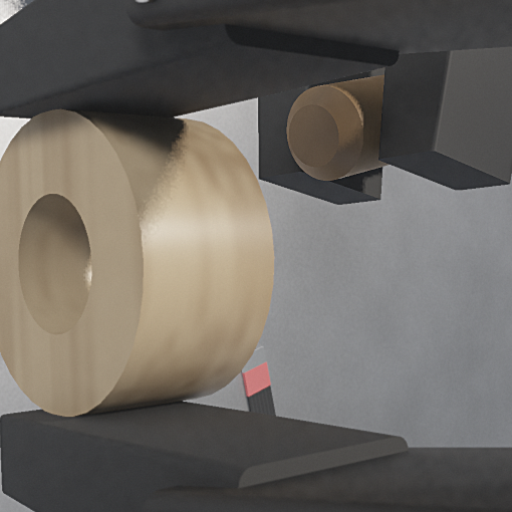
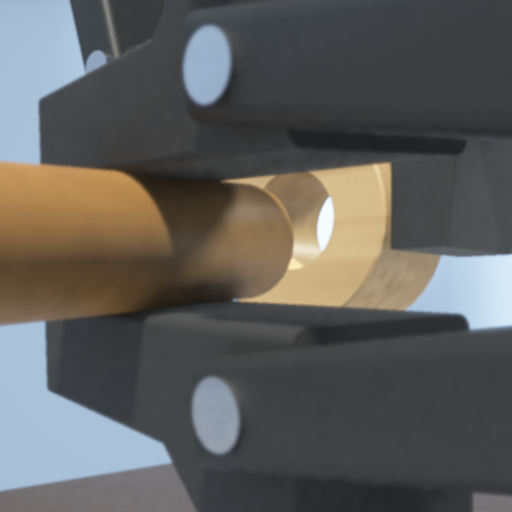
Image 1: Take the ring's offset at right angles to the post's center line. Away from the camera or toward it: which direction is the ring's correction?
Away from the camera.
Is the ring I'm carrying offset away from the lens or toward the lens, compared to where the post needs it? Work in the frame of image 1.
It's offset toward the lens.
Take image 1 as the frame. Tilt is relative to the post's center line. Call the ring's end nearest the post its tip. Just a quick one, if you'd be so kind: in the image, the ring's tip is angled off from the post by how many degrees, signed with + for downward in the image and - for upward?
+12°
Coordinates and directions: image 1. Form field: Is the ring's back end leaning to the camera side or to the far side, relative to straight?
The back end leans 3° to the far side.
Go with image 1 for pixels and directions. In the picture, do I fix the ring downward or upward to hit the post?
Fix it upward in the picture.
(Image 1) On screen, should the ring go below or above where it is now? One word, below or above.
above
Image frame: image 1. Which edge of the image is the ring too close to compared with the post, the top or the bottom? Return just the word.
bottom
